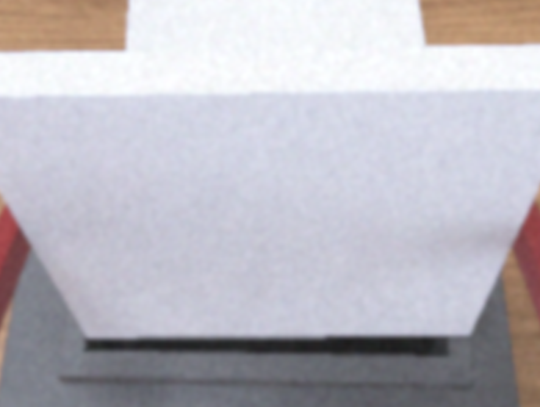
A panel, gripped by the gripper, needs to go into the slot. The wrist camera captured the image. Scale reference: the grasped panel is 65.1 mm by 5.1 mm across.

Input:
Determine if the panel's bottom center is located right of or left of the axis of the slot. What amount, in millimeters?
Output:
1.9 mm right
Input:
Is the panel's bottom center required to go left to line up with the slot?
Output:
yes
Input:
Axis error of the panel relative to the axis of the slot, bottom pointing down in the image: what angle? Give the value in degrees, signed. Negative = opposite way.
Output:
3
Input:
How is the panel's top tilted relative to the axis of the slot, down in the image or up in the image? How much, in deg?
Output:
3° up
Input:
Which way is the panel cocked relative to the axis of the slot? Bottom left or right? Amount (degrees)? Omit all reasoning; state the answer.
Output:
1° right
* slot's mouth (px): [266, 336]
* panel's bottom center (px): [277, 321]
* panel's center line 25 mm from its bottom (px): [274, 267]
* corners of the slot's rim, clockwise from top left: [88, 315], [446, 321], [450, 357], [83, 351]
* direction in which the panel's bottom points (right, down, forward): [0.03, 0.63, 0.78]
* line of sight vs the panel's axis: 18°
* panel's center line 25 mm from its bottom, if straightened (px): [278, 275]
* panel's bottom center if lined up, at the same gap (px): [266, 319]
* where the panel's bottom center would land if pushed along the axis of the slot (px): [277, 337]
